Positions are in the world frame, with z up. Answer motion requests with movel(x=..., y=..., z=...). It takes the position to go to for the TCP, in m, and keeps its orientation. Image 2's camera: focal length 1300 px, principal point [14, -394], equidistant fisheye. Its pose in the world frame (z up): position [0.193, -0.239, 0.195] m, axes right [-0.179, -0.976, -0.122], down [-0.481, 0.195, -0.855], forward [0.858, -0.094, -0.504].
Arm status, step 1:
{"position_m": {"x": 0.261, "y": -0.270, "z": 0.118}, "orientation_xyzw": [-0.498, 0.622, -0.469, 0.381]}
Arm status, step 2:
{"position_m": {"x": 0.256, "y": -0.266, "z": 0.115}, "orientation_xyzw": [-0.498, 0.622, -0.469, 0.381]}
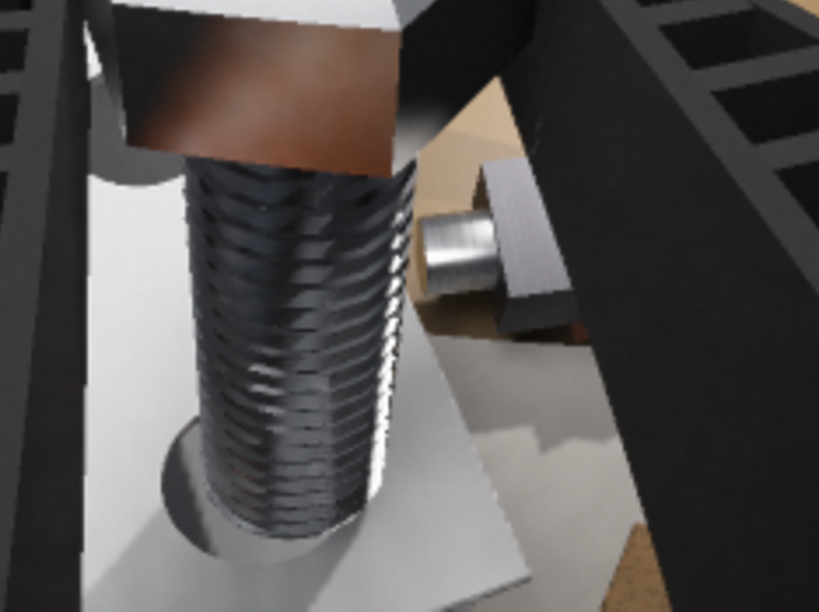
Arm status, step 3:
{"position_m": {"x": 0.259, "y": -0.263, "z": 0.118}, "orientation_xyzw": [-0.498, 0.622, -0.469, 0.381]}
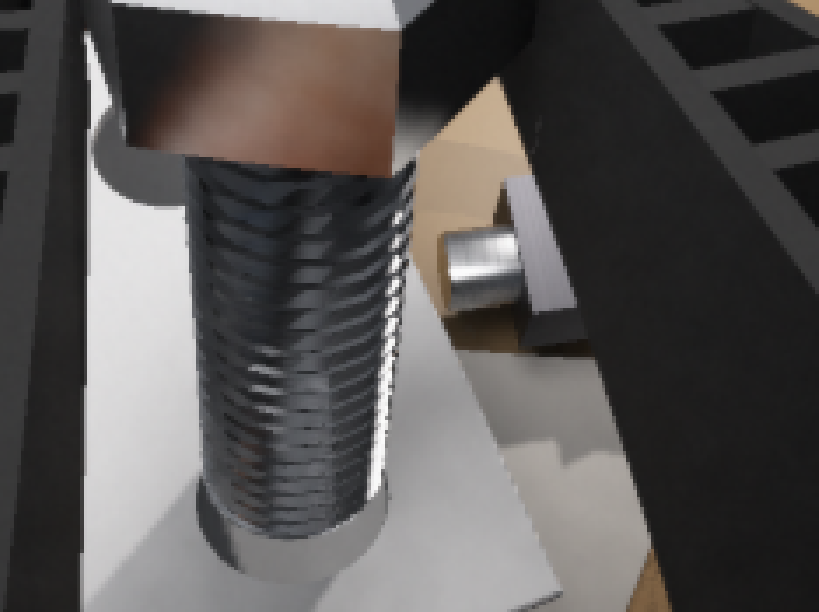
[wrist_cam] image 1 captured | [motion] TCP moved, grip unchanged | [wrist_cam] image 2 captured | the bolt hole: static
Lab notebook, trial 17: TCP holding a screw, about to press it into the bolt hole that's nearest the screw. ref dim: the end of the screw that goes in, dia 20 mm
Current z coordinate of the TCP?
0.118
